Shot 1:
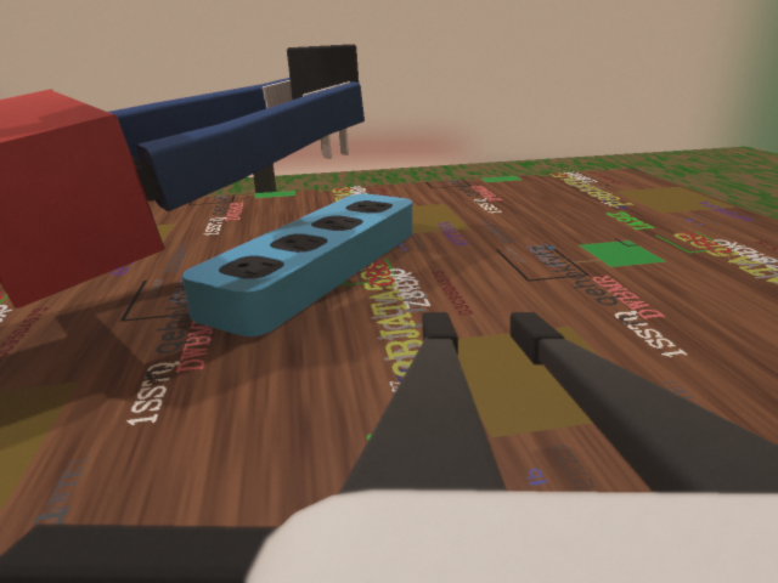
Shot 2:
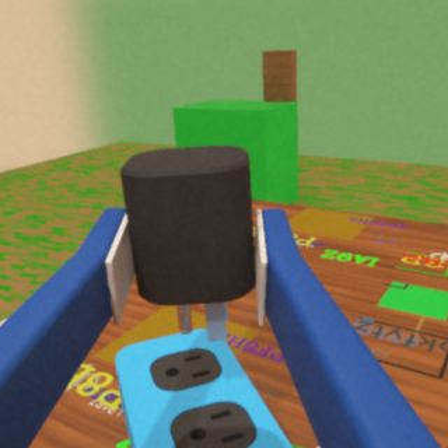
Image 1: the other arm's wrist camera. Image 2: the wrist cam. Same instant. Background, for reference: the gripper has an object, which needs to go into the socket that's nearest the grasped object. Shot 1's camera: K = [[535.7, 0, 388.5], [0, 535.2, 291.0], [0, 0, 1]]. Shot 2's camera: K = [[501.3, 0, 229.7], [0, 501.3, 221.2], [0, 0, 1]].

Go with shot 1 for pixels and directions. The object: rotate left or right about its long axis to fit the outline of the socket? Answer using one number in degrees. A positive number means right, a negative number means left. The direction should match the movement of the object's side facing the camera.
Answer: 20

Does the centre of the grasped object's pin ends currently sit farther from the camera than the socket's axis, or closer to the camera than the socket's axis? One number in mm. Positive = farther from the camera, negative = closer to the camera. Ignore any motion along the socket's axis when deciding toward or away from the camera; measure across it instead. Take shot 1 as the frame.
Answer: 0.3

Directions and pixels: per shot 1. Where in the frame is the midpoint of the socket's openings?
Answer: (337, 222)

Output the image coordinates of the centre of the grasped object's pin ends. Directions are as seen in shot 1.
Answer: (331, 155)

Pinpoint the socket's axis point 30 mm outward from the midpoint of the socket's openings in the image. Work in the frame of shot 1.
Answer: (334, 175)

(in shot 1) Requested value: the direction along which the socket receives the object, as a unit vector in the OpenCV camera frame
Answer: [0.02, 0.91, 0.42]

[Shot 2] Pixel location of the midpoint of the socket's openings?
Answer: (213, 429)

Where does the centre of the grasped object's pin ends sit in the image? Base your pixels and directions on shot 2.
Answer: (203, 330)

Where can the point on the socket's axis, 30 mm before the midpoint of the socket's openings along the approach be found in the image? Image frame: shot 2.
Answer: (208, 360)

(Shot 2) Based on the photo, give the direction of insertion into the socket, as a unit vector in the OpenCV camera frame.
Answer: [0.05, 0.94, 0.33]

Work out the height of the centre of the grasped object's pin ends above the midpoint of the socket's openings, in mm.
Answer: 42.2

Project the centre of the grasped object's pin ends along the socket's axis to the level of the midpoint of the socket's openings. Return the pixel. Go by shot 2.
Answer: (210, 430)

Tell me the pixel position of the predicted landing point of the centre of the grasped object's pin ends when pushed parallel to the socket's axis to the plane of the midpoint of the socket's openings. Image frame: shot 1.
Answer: (335, 222)
